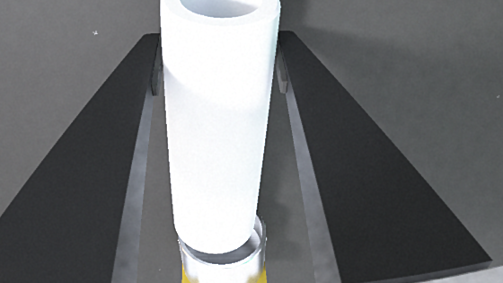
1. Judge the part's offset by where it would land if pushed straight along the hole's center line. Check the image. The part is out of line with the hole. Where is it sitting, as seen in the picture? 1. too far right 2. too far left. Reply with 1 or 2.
2

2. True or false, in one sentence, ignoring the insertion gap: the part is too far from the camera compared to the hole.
True, it is too far from the camera.

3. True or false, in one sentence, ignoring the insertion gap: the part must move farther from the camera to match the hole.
False, it must not move farther from the camera.

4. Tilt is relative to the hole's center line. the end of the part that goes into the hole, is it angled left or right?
left

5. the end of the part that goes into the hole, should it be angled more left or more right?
right

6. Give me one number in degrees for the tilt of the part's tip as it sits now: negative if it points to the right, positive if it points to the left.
+3°
